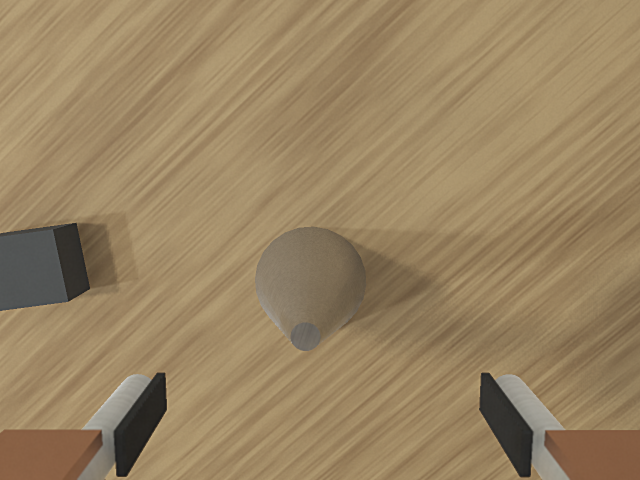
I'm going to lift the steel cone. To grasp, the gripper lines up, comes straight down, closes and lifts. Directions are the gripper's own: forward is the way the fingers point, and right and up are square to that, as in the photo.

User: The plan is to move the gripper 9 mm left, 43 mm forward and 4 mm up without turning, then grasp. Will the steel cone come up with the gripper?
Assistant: Yes.
